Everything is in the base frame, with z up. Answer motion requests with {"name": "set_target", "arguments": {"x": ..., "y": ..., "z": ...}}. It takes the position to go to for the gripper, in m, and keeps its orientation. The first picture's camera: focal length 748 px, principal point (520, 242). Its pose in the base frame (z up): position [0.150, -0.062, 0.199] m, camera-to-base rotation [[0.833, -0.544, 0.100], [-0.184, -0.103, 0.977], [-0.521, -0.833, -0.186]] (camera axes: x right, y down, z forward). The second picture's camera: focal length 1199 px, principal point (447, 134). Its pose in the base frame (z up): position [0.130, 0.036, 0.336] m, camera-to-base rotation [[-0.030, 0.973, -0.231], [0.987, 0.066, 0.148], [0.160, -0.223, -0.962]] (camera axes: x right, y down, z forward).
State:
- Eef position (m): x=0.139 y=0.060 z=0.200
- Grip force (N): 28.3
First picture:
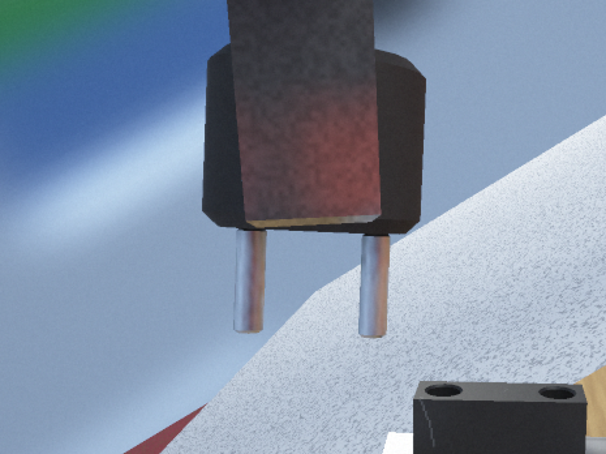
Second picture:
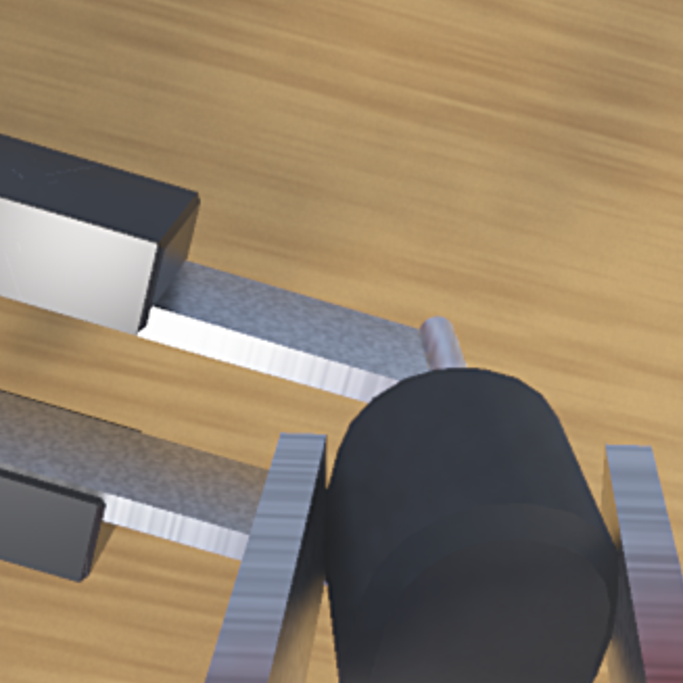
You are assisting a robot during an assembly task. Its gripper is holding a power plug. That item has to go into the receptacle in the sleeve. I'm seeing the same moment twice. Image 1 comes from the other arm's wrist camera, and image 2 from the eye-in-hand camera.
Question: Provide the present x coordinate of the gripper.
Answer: 0.139
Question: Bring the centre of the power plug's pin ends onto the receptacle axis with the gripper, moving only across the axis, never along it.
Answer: {"name": "set_target", "arguments": {"x": 0.165, "y": 0.062, "z": 0.183}}
